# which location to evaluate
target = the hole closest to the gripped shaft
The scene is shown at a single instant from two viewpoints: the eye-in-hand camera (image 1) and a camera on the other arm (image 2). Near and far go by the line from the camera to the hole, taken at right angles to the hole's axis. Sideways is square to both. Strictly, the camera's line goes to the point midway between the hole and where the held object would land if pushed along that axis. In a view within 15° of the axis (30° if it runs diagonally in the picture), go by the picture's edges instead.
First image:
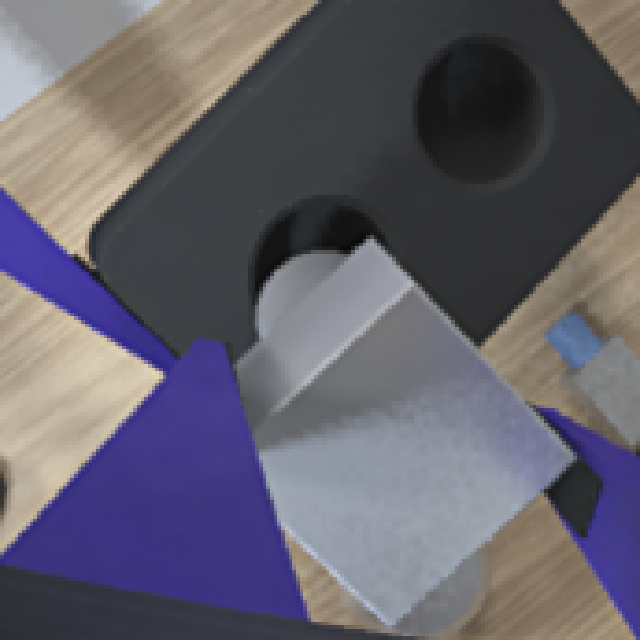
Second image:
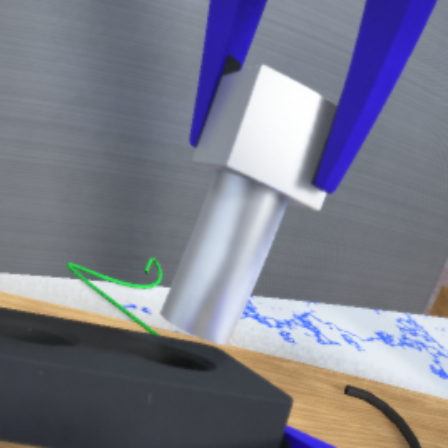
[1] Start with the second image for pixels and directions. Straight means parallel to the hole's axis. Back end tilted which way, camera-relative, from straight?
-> Toward the camera.

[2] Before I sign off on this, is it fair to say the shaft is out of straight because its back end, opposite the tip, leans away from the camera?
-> No

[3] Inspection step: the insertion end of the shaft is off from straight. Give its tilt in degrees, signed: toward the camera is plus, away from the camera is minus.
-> -3°

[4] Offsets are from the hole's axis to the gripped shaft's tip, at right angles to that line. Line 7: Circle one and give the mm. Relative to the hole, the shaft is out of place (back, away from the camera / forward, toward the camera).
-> Back, away from the camera, 3.5 mm

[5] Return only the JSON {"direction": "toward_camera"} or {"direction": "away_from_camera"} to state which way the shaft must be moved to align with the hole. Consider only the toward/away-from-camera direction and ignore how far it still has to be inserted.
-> {"direction": "toward_camera"}

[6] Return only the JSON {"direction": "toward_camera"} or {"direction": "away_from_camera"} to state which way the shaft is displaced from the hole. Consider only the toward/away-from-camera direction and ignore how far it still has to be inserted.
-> {"direction": "away_from_camera"}

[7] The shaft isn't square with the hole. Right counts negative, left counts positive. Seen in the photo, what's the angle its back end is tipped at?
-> -10°

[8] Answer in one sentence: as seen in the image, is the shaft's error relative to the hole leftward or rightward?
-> Its error is rightward.
